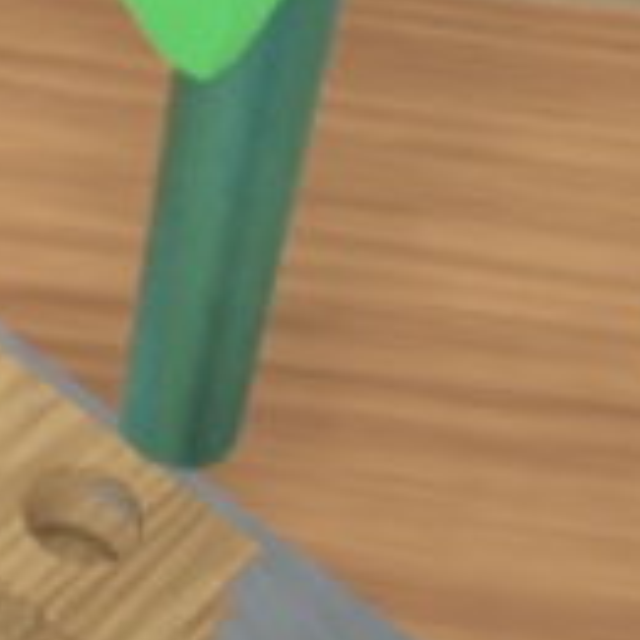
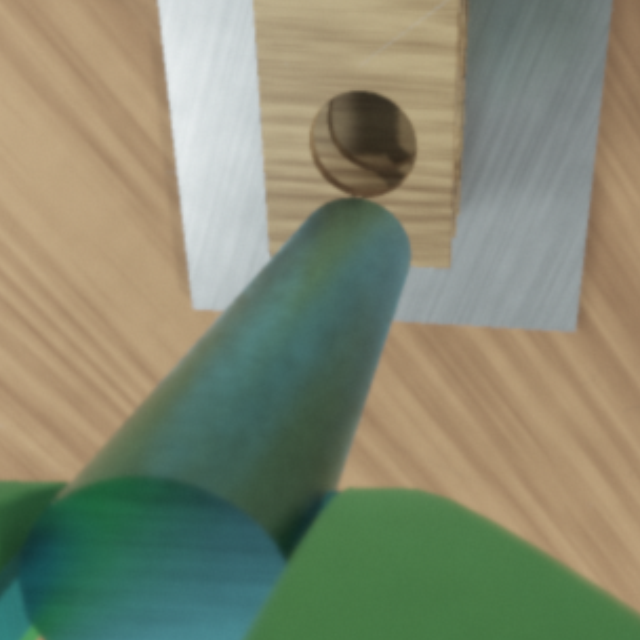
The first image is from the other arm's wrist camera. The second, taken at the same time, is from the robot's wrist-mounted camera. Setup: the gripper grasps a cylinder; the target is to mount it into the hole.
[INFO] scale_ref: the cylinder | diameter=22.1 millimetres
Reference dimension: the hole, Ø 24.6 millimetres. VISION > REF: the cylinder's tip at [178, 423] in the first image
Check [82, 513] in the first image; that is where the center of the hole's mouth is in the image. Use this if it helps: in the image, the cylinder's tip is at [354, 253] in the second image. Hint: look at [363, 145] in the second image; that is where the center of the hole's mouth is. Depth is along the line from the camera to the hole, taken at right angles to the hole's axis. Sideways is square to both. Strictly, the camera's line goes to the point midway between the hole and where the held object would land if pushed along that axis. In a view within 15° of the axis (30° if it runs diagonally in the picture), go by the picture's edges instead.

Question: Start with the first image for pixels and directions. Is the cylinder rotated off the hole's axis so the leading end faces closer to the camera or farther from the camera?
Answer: closer
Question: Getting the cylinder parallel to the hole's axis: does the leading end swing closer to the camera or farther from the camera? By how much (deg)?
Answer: farther, 3°
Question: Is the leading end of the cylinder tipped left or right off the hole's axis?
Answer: right
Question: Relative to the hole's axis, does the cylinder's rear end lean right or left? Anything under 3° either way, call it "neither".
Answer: left
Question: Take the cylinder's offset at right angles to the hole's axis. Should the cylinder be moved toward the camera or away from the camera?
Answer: away from the camera
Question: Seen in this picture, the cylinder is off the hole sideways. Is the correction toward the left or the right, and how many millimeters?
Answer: Toward the left, 11.9 mm
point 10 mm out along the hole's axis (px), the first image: [91, 484]
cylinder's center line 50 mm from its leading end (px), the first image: [219, 214]
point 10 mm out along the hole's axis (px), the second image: [355, 157]
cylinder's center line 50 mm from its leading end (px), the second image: [298, 350]
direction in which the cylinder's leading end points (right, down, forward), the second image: [0.01, -0.35, 0.94]
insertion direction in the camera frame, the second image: [0.03, -0.45, 0.89]
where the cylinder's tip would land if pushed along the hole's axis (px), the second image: [381, 194]
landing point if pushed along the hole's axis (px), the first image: [138, 537]
